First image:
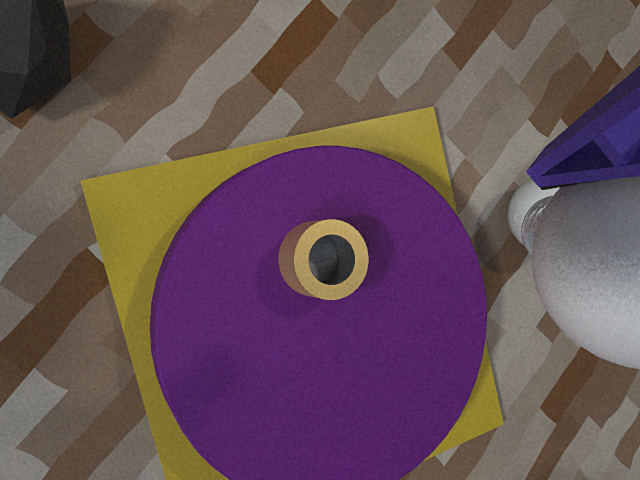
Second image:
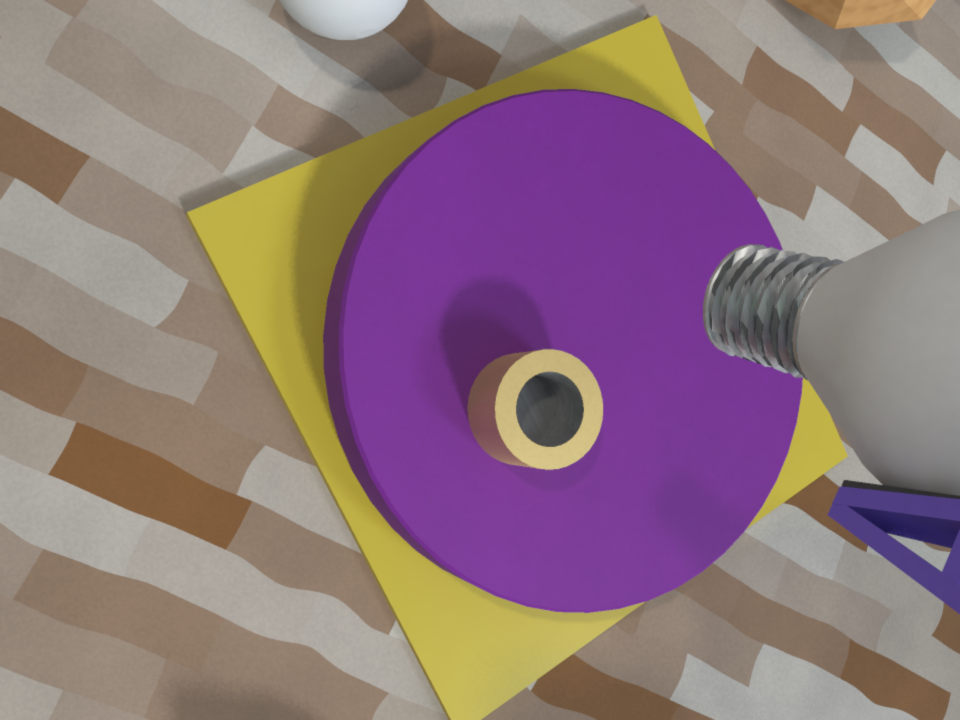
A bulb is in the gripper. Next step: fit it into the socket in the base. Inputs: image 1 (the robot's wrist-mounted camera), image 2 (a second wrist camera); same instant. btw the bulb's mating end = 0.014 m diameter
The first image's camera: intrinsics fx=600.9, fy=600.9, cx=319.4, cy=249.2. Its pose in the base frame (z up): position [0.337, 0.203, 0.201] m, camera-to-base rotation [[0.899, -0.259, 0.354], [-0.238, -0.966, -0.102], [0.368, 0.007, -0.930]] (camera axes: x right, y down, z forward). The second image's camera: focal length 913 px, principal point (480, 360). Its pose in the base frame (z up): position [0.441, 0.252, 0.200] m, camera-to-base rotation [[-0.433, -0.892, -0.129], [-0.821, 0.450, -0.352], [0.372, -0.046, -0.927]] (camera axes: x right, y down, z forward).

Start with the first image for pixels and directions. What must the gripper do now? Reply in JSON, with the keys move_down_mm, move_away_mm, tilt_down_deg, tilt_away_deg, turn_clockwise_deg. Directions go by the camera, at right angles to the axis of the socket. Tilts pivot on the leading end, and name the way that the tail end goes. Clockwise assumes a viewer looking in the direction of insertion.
{"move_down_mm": 7.6, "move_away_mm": -15.7, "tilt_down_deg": -9, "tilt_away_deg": 20, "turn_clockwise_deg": 0}
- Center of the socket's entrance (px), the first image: (332, 259)
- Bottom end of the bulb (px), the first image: (554, 229)
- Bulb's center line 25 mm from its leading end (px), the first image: (622, 250)
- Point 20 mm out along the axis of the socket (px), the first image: (361, 261)
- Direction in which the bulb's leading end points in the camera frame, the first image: [-0.03, -0.16, 0.99]
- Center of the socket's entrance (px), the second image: (550, 409)
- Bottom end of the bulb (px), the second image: (739, 298)
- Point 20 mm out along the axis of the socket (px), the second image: (599, 409)
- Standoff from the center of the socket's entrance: 74.0 mm
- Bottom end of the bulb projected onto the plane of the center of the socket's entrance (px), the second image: (500, 339)
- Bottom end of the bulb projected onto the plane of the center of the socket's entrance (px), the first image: (379, 235)

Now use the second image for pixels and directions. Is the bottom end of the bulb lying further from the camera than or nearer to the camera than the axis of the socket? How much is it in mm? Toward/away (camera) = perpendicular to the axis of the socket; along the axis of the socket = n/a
Nearer, 9.6 mm

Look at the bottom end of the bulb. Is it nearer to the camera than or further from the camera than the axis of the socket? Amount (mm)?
Nearer, 9.6 mm
